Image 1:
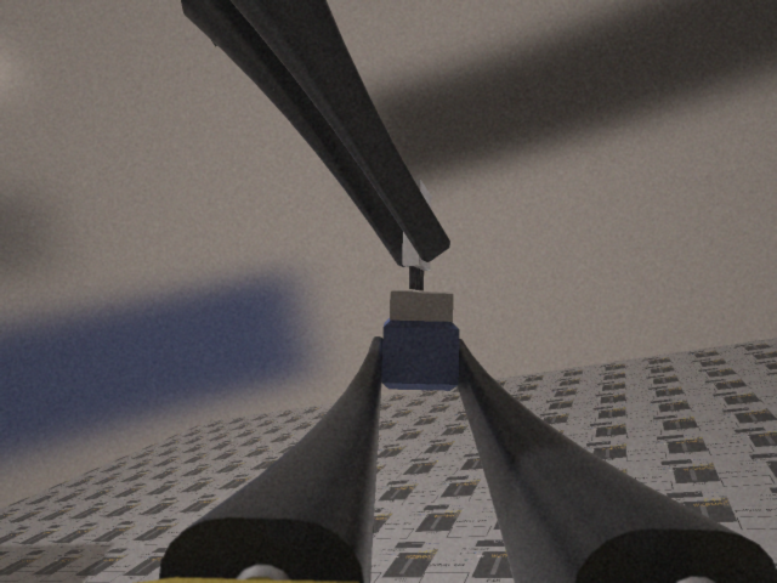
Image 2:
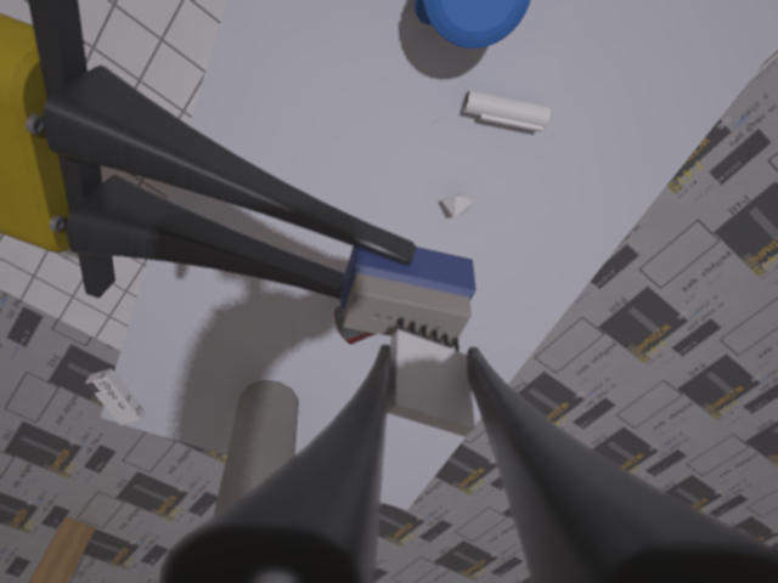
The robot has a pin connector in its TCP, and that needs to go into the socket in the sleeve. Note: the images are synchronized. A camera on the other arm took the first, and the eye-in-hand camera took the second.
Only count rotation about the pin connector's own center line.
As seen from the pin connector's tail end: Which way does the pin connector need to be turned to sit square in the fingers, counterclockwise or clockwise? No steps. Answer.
counterclockwise
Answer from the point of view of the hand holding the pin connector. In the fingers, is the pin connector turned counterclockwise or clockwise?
clockwise
